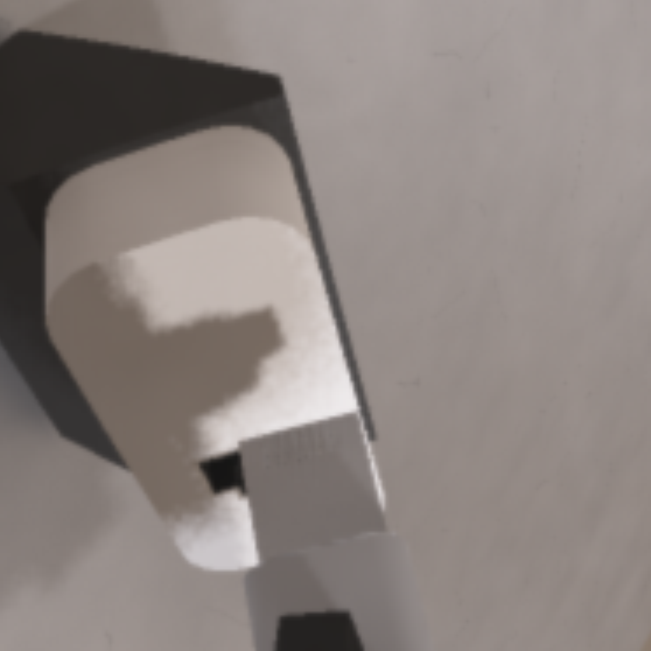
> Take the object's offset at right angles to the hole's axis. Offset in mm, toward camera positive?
24.9 mm

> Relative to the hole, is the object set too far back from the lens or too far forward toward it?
Too far forward toward the lens, 24.9 mm.

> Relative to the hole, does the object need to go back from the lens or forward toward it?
Back from the lens, 24.9 mm.

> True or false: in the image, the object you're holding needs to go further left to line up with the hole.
True

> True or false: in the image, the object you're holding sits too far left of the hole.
False

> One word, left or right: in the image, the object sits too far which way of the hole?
right
